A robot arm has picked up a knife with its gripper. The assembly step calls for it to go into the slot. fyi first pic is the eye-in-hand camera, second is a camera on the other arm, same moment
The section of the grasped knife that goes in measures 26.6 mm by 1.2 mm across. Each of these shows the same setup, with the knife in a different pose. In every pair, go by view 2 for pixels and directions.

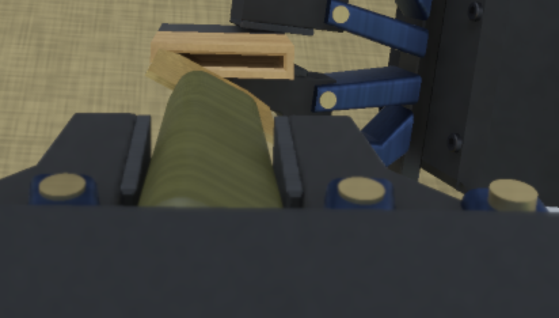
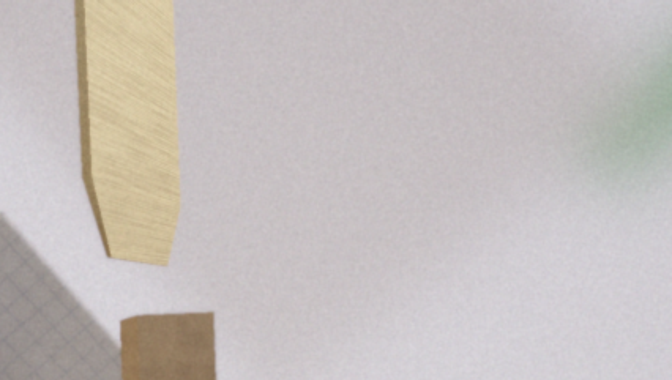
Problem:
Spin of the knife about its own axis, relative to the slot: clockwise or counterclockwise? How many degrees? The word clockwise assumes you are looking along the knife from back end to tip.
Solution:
clockwise, 27°

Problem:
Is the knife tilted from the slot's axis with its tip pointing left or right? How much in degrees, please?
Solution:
0°

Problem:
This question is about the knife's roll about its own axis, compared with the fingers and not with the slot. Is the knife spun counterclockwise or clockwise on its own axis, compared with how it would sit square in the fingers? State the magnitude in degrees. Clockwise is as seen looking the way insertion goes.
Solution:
clockwise, 28°

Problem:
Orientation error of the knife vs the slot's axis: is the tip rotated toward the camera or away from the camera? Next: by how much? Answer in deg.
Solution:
0°

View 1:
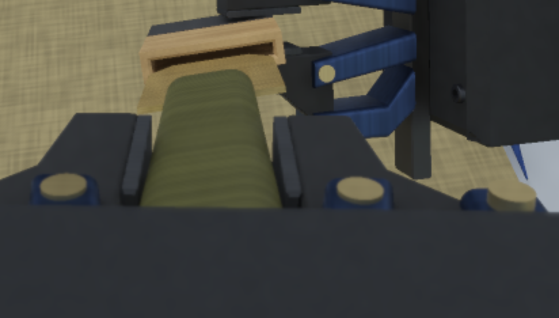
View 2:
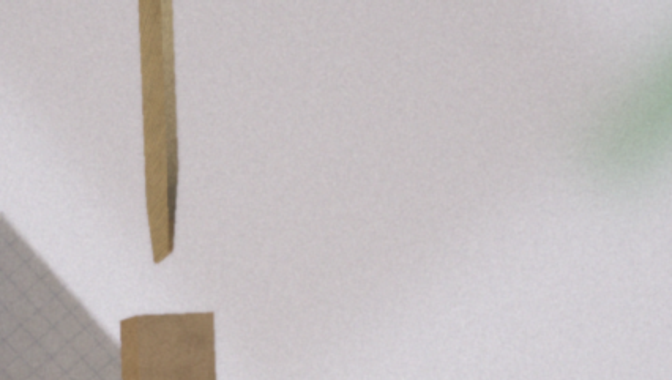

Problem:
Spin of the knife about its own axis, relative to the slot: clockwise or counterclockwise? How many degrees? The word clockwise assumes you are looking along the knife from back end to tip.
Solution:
0°

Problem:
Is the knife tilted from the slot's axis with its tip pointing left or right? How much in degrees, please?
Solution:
0°

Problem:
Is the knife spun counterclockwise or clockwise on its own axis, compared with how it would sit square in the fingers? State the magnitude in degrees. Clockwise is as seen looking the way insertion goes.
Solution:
counterclockwise, 9°

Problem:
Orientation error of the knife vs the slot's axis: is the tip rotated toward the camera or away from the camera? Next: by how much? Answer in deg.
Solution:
0°
